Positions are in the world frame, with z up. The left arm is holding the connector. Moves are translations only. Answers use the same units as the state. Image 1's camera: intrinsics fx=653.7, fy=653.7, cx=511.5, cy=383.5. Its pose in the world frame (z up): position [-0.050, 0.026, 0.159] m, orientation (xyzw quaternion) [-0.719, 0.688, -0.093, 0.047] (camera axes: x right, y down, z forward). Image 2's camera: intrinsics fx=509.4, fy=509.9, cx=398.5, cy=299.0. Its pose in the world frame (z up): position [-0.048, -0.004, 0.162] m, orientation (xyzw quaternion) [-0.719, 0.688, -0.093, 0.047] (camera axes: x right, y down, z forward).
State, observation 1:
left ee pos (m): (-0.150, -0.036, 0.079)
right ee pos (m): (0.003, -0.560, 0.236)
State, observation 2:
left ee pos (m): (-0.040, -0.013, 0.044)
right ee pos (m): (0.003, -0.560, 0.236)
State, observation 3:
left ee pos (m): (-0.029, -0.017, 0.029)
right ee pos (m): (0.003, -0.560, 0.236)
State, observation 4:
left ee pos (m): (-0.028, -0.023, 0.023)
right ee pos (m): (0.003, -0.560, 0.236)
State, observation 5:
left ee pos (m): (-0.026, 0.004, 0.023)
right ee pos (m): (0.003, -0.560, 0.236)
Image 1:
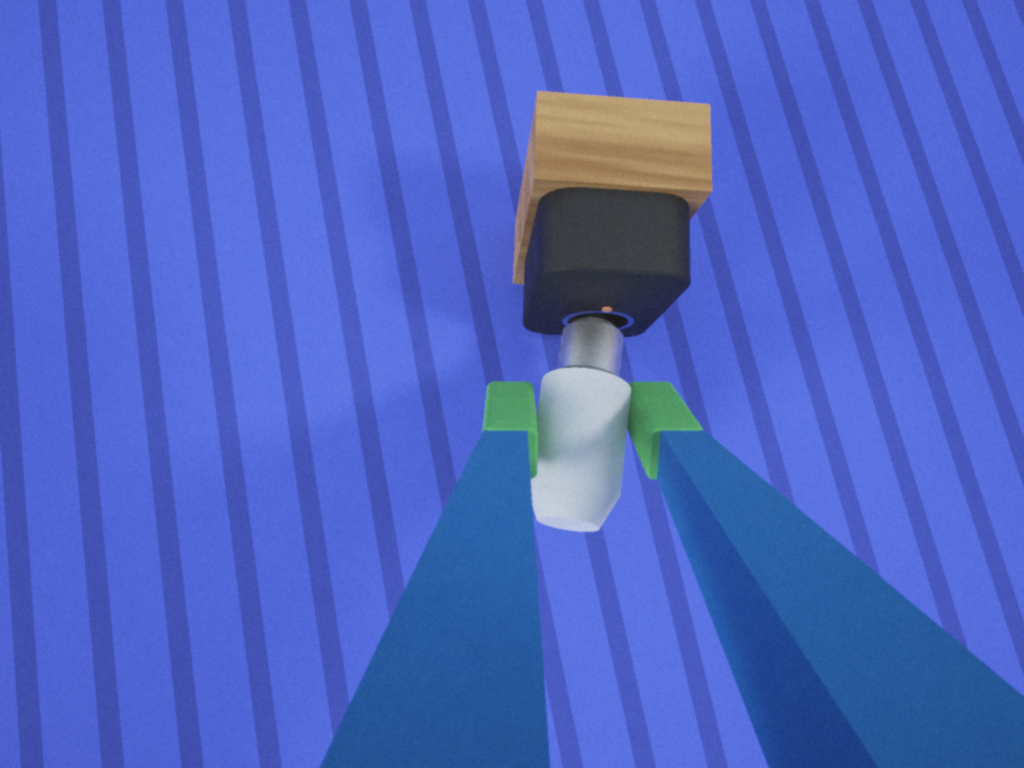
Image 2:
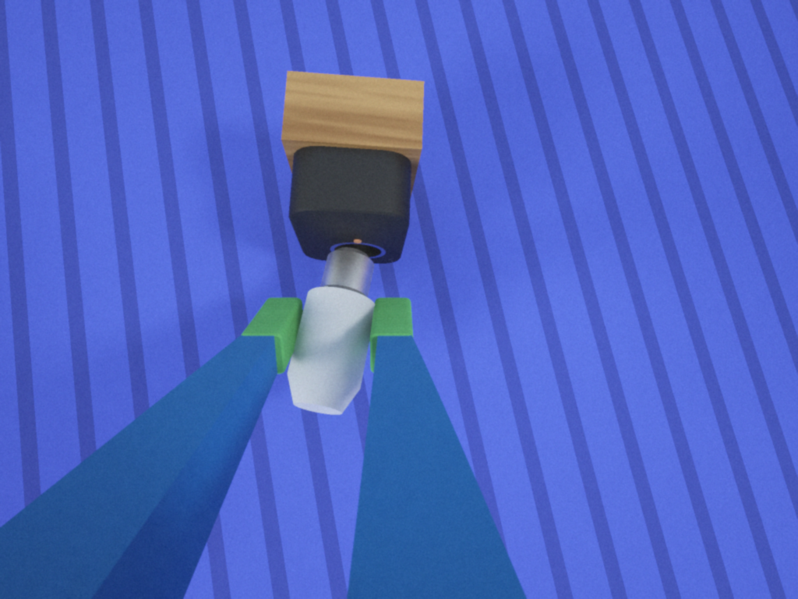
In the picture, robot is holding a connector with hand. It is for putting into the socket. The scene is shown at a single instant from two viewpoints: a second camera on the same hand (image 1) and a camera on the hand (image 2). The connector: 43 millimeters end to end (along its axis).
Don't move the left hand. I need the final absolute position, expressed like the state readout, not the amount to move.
(-0.026, 0.004, 0.023)
